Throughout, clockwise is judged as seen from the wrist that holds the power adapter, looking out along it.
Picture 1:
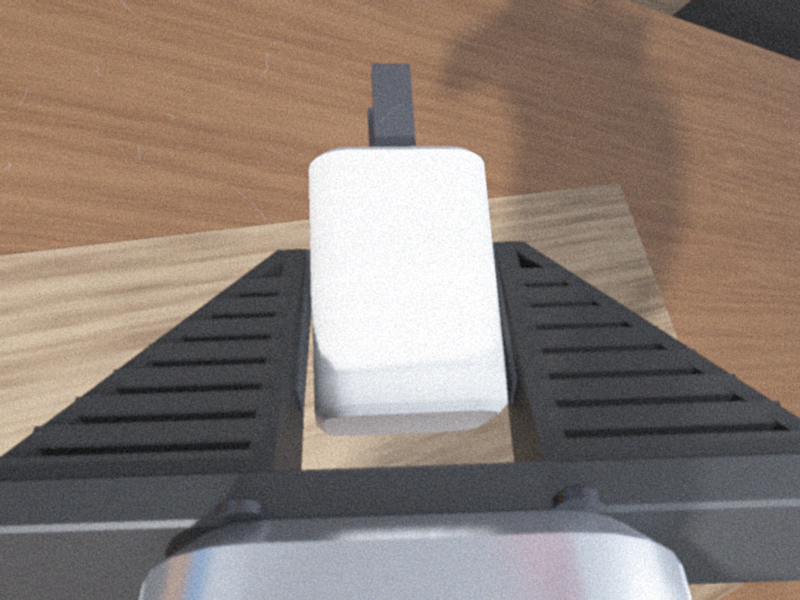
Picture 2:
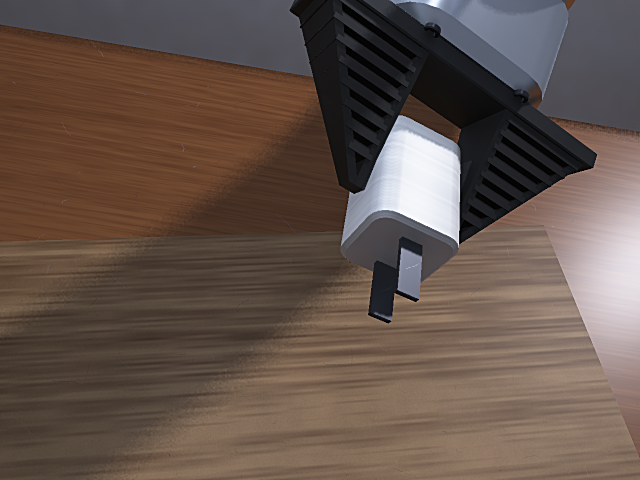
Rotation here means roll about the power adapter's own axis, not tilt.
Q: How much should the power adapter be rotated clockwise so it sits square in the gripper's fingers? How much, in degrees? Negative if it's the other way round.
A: -6

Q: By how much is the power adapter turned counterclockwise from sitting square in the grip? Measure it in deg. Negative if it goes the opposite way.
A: -6
